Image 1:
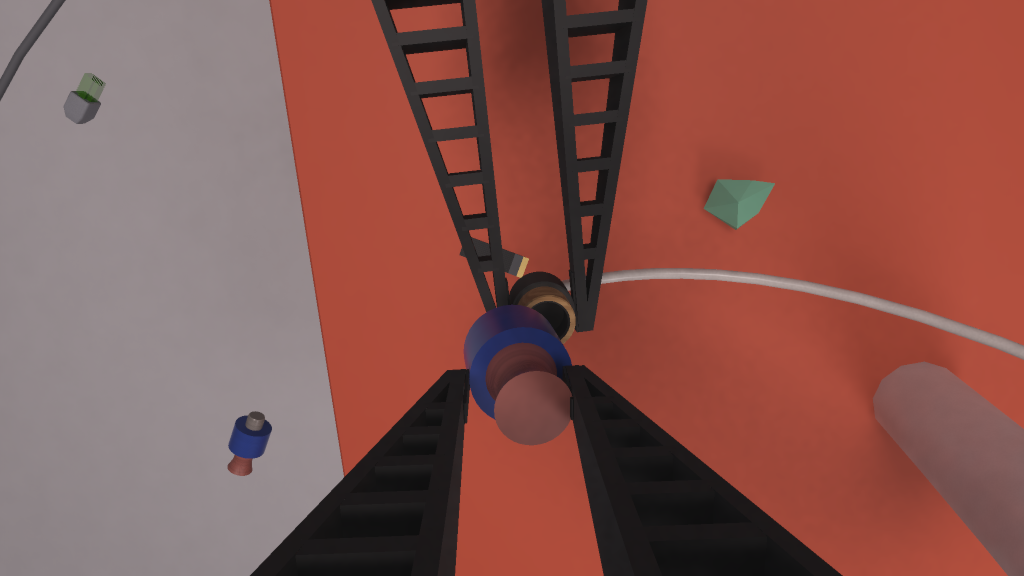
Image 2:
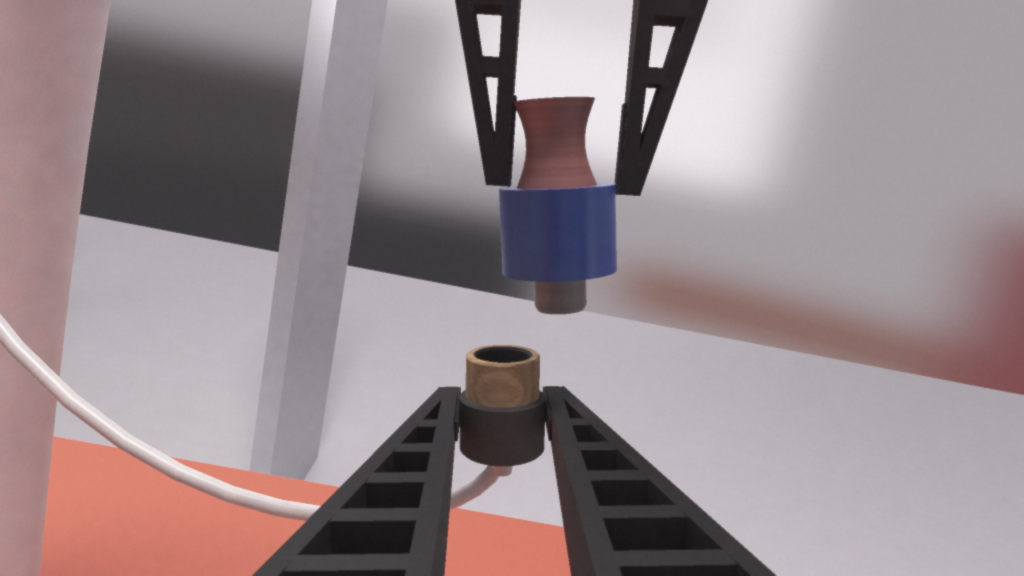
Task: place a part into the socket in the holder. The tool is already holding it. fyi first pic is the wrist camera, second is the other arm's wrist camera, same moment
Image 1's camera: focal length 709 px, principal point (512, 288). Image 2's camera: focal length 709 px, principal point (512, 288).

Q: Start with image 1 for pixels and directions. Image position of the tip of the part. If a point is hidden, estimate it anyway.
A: (506, 339)

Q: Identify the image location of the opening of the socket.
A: (547, 322)

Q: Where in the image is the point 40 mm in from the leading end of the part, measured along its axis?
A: (528, 395)

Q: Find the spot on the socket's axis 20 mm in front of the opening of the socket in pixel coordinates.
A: (556, 345)

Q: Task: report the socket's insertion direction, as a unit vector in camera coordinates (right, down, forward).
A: [-0.08, -0.27, 0.96]

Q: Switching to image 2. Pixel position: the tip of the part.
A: (560, 309)

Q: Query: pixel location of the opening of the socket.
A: (503, 354)

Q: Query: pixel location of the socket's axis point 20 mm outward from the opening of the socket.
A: (503, 271)

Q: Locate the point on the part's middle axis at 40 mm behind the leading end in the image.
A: (555, 135)

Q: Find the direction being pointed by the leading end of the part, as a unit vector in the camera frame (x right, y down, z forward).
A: [0.04, 0.98, 0.19]

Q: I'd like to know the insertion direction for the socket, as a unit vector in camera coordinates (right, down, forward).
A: [-0.01, 0.98, 0.19]

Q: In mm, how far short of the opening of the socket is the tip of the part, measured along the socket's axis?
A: 11.1 mm

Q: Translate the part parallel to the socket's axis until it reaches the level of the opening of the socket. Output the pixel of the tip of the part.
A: (559, 354)

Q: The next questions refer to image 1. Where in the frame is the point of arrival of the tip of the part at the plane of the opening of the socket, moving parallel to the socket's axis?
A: (504, 327)

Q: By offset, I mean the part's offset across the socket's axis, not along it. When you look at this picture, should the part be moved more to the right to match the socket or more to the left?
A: right

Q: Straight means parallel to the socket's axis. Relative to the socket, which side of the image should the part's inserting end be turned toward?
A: Right

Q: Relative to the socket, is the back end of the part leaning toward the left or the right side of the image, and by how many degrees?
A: Toward the right side, 3 degrees

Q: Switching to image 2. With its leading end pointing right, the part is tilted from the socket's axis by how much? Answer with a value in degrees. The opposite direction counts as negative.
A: 3

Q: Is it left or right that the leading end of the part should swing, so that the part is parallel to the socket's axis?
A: Left
